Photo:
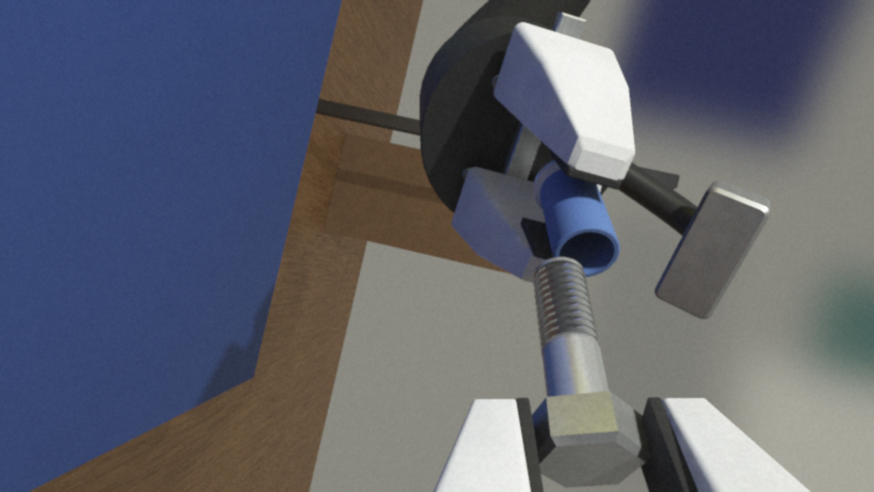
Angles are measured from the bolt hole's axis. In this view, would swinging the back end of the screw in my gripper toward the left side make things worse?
Yes
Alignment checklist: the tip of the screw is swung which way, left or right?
right
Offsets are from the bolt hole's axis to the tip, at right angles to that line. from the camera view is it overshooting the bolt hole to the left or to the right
to the left
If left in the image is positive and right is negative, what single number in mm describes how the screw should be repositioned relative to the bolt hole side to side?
-7.4 mm
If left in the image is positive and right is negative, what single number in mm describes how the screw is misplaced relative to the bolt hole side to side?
+7.4 mm
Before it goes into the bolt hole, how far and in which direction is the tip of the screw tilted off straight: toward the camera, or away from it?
5° toward the camera
